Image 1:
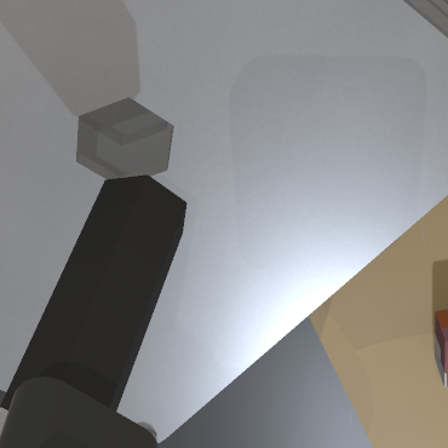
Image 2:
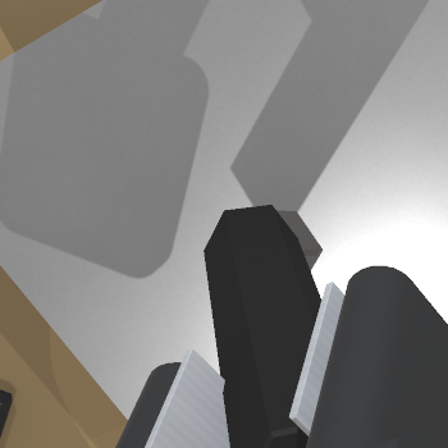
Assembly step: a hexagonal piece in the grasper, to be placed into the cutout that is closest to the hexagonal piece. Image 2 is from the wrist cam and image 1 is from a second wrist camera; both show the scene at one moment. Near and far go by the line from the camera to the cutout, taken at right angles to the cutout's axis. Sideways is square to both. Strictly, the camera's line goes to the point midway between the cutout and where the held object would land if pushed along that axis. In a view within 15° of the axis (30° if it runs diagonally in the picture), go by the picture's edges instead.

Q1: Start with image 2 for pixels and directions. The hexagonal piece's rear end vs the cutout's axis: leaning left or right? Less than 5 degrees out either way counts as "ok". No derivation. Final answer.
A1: Right
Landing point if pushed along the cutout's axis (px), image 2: [266, 219]
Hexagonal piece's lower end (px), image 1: [145, 205]
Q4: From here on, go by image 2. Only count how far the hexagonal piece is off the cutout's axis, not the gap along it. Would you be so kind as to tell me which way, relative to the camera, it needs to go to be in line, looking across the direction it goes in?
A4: Away from the camera
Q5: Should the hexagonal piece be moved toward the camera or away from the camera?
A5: away from the camera
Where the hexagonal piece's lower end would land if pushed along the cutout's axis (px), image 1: [145, 169]
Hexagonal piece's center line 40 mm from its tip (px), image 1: [73, 378]
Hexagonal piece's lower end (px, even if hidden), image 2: [251, 243]
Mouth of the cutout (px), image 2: [274, 249]
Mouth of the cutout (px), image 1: [124, 143]
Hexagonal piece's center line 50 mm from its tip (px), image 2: [281, 359]
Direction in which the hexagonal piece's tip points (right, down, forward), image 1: [0.24, -0.77, 0.59]
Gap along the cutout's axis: 12.0 mm
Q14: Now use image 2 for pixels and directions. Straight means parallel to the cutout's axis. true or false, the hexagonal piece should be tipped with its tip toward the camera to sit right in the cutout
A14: true
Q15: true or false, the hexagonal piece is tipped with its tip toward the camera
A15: false
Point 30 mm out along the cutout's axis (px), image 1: [120, 240]
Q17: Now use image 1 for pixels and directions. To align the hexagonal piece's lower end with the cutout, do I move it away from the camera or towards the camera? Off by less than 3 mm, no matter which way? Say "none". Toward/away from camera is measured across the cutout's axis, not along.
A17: Towards
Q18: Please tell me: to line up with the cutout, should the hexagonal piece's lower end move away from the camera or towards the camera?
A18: Towards
